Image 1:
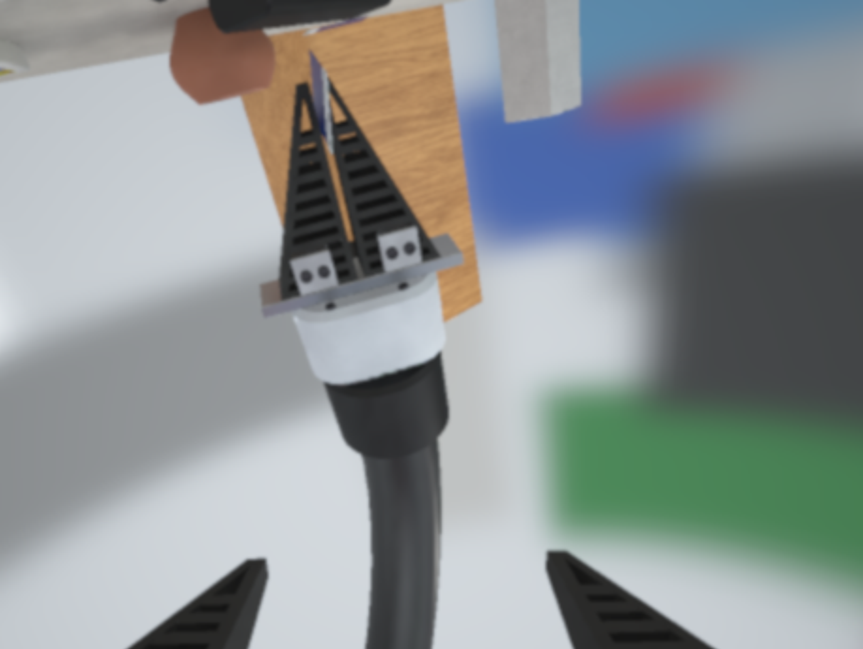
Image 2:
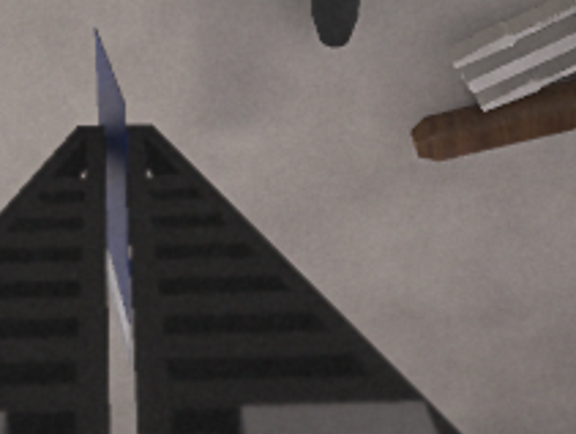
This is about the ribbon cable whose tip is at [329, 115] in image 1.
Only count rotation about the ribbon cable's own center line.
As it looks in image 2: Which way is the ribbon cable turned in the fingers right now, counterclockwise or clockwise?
Counterclockwise

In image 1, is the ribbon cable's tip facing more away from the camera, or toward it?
Toward
